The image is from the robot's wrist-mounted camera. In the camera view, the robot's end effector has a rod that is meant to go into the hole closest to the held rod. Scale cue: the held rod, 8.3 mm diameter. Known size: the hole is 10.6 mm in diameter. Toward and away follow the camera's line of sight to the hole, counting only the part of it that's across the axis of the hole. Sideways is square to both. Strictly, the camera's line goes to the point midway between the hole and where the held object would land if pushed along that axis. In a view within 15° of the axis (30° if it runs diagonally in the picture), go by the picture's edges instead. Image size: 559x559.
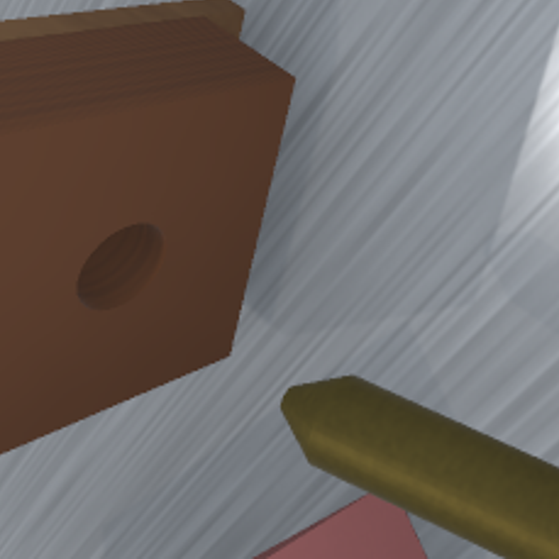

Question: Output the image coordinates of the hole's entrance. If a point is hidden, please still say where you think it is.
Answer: (123, 267)

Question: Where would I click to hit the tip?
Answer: (287, 398)

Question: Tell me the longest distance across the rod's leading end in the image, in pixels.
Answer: 28 px

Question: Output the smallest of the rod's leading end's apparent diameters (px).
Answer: 10 px

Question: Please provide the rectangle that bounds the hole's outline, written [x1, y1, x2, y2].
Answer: [76, 223, 166, 310]

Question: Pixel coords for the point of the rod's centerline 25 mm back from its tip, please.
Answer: (530, 511)

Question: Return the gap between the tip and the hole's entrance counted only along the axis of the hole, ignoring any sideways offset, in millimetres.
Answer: 29.4 mm

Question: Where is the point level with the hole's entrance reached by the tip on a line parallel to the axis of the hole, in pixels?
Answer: (108, 237)

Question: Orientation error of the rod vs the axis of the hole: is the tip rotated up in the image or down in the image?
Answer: down

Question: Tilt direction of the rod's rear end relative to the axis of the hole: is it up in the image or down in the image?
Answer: up

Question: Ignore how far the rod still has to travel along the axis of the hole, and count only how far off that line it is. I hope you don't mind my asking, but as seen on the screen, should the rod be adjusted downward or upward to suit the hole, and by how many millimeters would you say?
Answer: Downward, 1.2 mm

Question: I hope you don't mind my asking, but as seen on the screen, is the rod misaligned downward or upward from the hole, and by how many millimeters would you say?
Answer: Upward, 1.2 mm

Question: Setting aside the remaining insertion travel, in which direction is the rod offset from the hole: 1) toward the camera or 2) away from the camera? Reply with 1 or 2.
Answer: 1

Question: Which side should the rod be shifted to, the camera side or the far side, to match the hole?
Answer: The far side, 5.1 mm.

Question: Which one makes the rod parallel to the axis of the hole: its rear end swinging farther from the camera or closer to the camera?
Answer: closer

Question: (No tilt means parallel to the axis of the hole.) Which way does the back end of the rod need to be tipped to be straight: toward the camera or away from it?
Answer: The back end needs to be tipped toward the camera.
